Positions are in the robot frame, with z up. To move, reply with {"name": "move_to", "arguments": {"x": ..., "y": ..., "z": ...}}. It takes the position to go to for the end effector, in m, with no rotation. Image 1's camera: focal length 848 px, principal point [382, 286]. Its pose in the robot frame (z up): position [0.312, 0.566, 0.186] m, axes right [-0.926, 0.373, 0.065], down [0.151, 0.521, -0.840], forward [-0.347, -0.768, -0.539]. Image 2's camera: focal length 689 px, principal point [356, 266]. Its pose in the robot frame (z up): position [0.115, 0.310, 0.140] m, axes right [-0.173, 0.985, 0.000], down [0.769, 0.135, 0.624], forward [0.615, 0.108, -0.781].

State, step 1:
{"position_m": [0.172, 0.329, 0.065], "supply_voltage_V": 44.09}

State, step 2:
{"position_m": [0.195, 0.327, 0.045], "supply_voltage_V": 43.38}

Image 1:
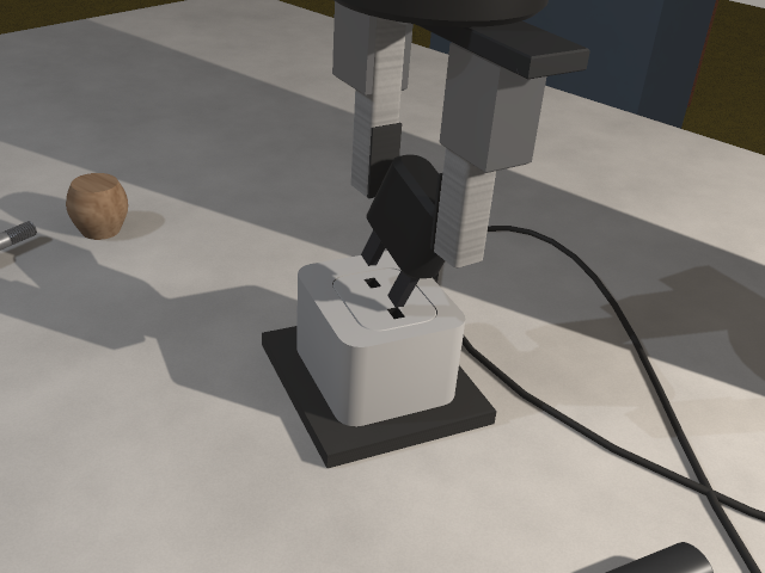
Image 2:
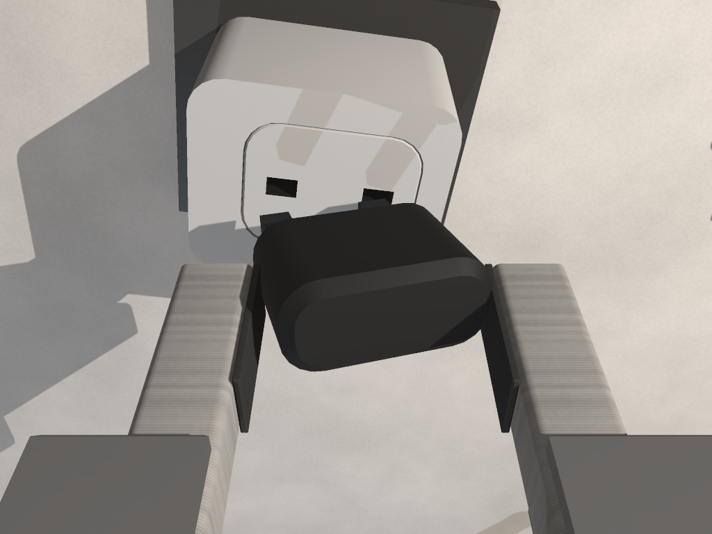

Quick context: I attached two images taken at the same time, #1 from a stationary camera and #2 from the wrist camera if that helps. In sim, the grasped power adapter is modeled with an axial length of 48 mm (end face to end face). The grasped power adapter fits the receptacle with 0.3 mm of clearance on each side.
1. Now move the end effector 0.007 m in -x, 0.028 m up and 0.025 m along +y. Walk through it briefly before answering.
Now at [0.195, 0.327, 0.045]
Move by [-0.007, 0.025, 0.028]
x: 0.195 - 0.007 = 0.188
y: 0.327 + 0.025 = 0.352
z: 0.045 + 0.028 = 0.073
Answer: {"name": "move_to", "arguments": {"x": 0.188, "y": 0.352, "z": 0.073}}

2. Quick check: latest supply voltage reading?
43.38 V
